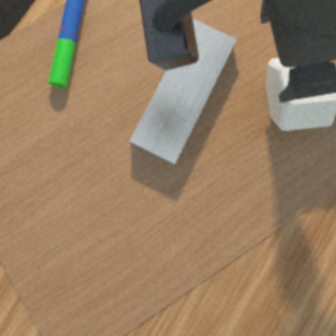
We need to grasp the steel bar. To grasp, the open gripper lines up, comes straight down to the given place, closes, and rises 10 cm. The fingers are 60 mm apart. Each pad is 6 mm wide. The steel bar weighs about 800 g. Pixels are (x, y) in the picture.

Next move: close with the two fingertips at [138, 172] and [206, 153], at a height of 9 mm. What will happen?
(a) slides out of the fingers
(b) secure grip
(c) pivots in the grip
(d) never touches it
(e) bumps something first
a
